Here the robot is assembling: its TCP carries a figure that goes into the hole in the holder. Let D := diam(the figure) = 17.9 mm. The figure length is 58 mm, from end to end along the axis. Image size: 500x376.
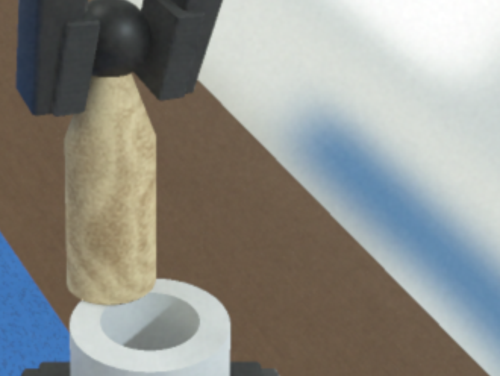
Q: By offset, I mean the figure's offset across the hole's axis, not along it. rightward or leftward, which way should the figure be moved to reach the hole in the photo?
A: rightward
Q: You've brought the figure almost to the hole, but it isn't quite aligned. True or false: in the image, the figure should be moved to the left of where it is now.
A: False
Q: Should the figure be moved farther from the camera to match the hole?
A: No
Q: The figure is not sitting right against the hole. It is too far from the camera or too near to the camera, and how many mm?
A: Too far from the camera, by 13 mm.
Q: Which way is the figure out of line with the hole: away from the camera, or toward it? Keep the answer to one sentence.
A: It is out of line away from the camera.
